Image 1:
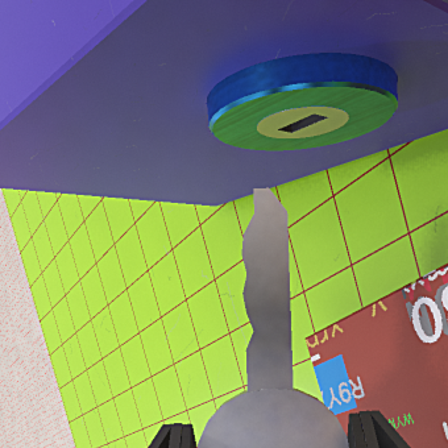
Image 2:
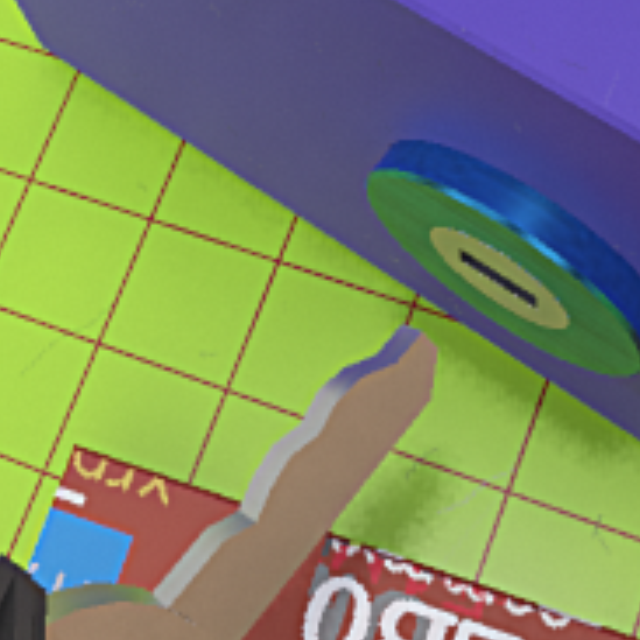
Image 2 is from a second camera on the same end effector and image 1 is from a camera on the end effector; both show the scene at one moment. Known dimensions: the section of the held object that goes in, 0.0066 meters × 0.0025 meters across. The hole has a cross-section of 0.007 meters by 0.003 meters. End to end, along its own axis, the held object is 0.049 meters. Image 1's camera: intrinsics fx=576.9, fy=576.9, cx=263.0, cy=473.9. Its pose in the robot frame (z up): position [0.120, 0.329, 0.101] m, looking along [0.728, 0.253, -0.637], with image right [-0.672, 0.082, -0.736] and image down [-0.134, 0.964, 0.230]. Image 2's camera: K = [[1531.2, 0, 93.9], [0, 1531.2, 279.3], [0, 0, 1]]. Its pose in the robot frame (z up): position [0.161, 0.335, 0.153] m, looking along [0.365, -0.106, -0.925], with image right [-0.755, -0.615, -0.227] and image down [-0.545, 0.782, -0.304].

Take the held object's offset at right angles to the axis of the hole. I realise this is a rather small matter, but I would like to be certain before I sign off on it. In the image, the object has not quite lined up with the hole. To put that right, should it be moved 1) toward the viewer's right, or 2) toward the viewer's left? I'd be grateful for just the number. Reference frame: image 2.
1
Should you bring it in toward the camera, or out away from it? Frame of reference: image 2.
Out away from it
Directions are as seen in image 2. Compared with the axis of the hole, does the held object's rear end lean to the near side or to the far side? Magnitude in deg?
near side, 1°
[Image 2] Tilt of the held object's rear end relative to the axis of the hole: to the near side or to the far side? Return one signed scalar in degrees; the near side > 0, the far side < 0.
+1
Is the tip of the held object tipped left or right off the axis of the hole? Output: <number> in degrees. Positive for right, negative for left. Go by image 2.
+1
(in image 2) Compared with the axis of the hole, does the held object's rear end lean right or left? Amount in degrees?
left, 1°
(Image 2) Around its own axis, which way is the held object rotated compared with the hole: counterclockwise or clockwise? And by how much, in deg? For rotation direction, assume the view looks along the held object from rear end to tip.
clockwise, 47°
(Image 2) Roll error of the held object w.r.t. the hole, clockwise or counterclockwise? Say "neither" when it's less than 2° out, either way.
clockwise
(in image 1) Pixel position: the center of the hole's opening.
[302, 123]
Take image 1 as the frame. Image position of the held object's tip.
[261, 190]
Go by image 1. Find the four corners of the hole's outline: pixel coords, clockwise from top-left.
[276, 129], [314, 113], [328, 117], [291, 132]
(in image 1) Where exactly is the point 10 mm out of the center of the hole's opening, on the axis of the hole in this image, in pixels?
[307, 202]
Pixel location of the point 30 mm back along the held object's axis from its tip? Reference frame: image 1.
[271, 414]
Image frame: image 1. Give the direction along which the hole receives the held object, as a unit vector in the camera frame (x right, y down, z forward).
[-0.08, -0.96, -0.25]
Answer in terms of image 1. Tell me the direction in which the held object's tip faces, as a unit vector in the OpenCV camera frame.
[-0.05, -0.97, -0.25]
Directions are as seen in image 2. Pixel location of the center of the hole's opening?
[498, 277]
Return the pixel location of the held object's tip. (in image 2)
[420, 336]
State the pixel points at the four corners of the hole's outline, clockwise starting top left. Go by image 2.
[459, 247], [538, 297], [536, 308], [460, 259]
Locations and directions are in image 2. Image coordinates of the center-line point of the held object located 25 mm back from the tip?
[202, 608]
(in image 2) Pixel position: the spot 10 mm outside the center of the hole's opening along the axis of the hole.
[421, 379]
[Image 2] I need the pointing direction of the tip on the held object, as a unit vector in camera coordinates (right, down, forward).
[0.64, -0.76, 0.12]
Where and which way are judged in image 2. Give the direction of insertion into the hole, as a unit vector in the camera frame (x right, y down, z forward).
[0.61, -0.78, 0.11]
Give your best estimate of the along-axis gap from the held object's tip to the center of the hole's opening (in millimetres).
9.0 mm
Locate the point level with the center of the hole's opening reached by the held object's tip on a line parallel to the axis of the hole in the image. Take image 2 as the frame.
[492, 239]
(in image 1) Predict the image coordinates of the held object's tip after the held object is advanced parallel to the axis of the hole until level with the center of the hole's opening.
[255, 114]
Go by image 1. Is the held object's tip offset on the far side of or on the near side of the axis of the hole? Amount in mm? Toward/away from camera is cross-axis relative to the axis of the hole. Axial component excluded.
near side, 5.3 mm
